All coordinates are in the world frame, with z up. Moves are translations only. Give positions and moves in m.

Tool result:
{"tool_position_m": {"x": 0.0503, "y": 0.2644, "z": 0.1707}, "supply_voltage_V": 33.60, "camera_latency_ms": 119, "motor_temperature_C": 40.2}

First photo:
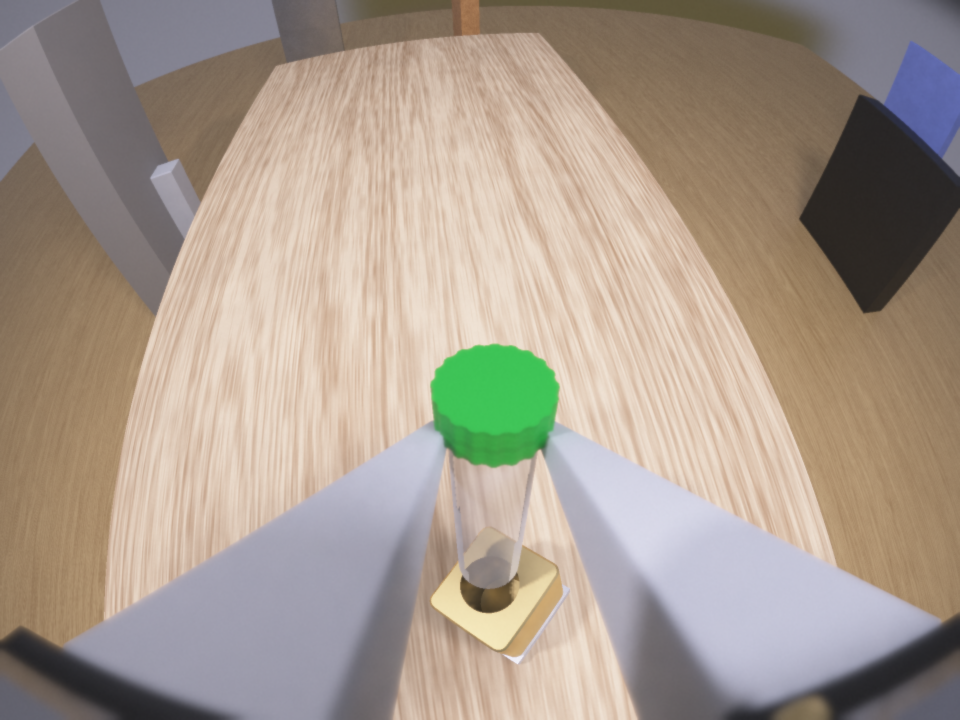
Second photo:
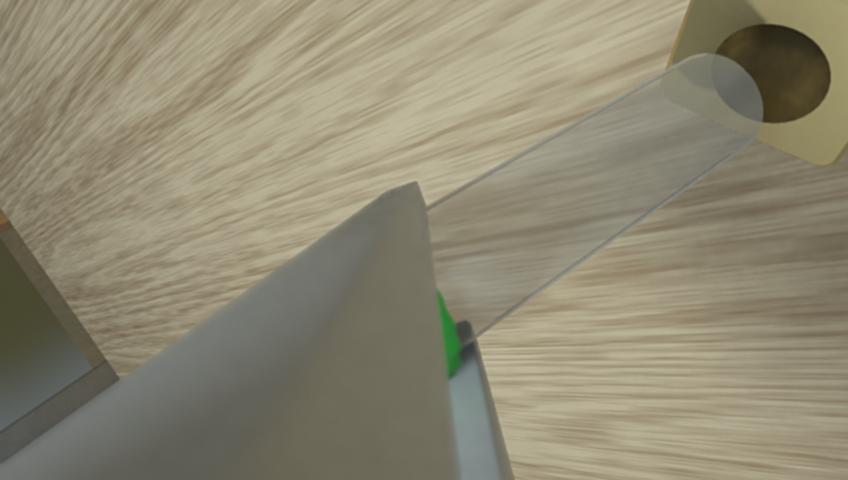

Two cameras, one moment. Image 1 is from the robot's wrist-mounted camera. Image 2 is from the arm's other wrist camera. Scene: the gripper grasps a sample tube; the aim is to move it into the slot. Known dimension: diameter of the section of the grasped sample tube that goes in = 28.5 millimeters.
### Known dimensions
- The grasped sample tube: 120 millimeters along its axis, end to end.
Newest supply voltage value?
33.60 V

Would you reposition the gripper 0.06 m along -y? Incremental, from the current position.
{"x": 0.0000, "y": -0.0600, "z": 0.0000}
